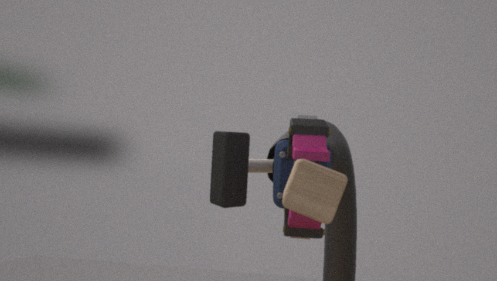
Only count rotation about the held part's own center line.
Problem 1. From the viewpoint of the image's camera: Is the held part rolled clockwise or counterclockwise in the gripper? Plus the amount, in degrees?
clockwise, 18 deg

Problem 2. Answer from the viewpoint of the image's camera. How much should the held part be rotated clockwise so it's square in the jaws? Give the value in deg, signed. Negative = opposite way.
-18

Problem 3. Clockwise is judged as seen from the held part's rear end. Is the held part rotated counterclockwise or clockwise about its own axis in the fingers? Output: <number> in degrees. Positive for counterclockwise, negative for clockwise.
18
